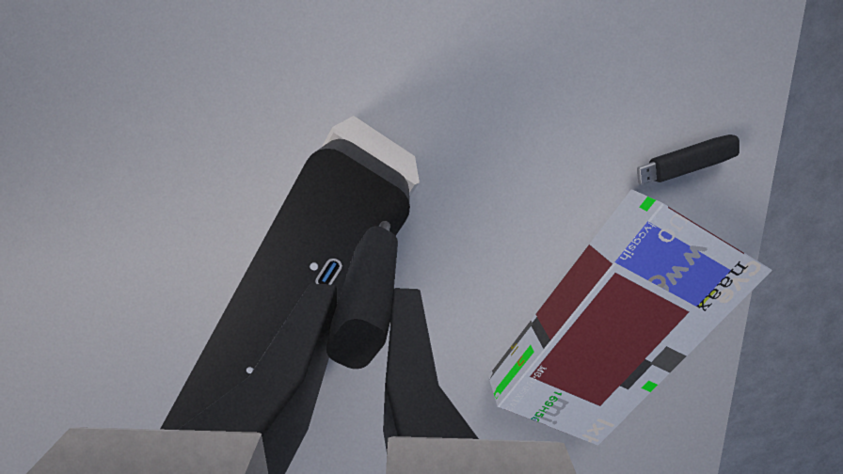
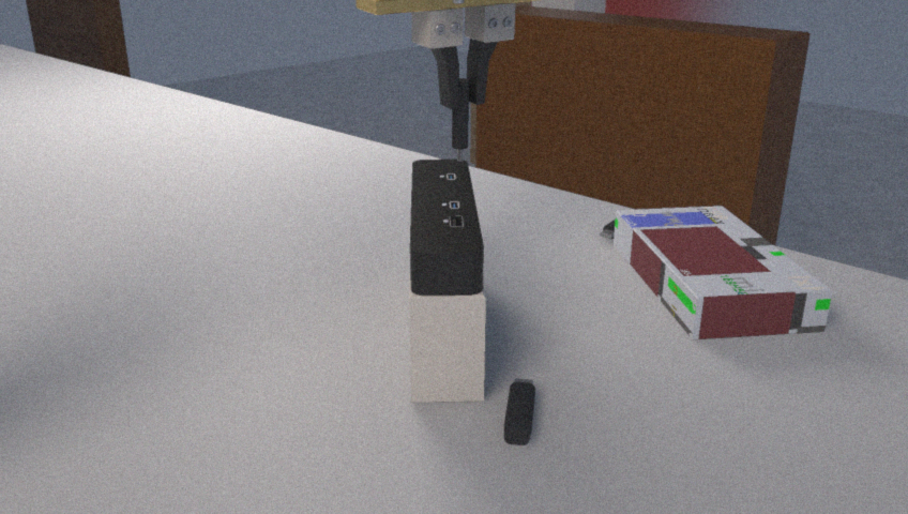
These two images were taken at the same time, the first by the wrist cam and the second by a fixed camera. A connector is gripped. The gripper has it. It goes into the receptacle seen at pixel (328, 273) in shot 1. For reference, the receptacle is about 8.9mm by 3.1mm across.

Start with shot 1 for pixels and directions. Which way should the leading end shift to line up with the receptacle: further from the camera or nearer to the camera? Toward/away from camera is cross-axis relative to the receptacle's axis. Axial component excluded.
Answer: Further
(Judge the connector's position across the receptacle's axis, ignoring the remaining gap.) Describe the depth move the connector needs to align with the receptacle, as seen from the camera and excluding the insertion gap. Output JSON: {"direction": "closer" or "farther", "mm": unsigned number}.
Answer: {"direction": "farther", "mm": 17}
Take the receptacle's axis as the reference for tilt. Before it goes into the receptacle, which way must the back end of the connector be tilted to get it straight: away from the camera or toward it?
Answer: The back end must be tilted 3.3° toward the camera.
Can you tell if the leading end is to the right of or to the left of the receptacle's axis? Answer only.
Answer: Right
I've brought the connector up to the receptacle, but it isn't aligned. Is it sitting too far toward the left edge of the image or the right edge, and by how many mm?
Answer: The right edge, 9 mm
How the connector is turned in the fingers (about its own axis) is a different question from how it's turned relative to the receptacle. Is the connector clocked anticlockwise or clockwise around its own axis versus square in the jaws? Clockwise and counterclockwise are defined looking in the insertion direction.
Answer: Clockwise
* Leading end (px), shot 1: [379, 233]
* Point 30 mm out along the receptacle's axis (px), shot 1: [298, 347]
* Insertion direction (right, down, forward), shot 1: [-0.05, -0.38, 0.92]
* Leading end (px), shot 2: [459, 159]
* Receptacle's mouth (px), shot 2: [451, 176]
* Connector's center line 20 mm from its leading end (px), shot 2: [460, 120]
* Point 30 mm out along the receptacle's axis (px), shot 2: [451, 115]
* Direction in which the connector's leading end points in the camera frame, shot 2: [-0.01, 0.90, 0.44]
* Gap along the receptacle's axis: 3 mm
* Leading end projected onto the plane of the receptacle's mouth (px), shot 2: [459, 165]
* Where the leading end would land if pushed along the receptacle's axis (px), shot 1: [379, 229]
